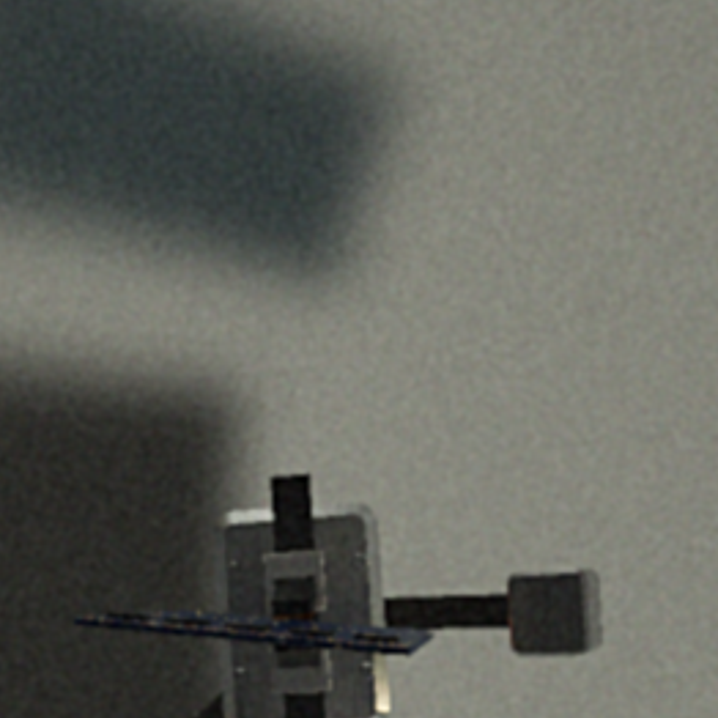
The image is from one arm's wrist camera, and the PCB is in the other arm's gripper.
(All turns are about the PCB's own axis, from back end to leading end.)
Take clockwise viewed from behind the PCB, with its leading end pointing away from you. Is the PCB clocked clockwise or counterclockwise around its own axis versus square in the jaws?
Counterclockwise
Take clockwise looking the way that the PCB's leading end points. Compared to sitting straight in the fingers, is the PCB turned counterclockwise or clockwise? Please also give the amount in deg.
Counterclockwise, 8 degrees
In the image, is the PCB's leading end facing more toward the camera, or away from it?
Toward
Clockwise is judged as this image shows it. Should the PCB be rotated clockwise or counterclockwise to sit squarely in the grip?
Counterclockwise
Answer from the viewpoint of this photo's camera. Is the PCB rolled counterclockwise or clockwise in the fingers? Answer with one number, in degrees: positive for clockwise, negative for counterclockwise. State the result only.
8
